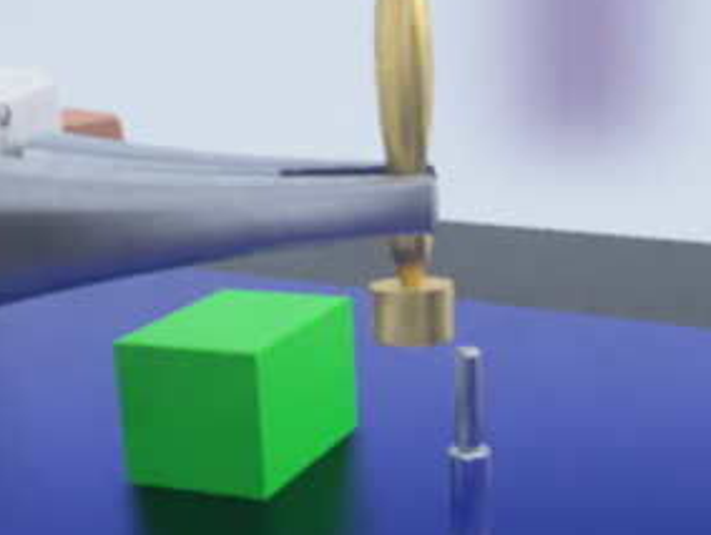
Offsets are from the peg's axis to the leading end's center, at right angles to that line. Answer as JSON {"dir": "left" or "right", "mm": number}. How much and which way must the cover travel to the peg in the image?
{"dir": "right", "mm": 11}
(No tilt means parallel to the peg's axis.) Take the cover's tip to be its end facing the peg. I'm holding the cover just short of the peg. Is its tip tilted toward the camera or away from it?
Toward the camera.
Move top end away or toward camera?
toward
